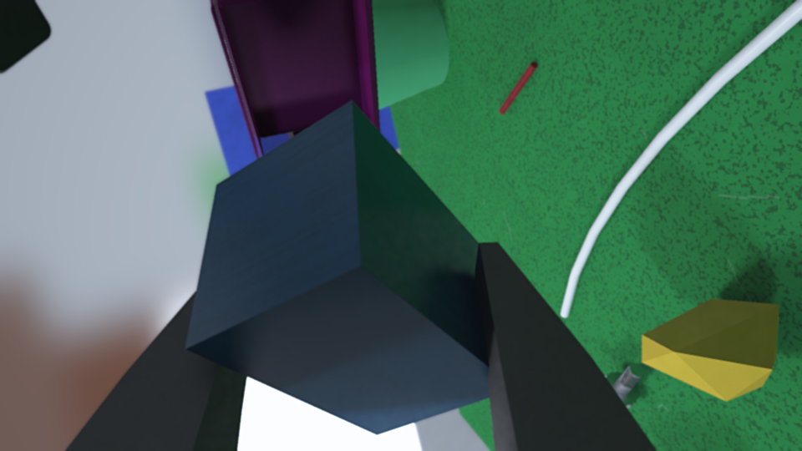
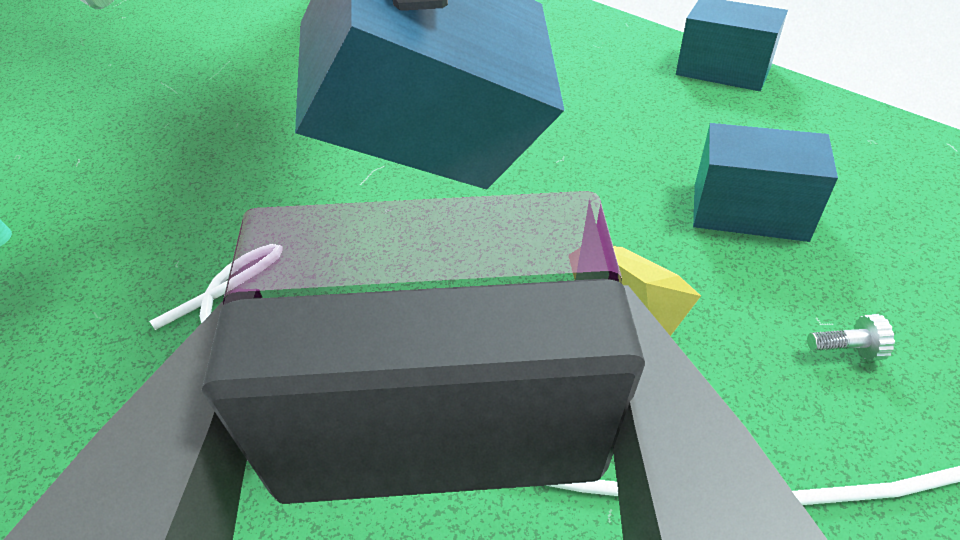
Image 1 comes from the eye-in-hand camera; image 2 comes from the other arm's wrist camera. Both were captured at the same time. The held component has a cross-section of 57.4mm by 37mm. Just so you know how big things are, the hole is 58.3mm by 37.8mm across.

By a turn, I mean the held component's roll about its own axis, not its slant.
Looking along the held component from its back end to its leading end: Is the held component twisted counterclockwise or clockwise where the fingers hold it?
Counterclockwise
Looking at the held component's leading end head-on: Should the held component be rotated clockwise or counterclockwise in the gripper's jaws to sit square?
Counterclockwise
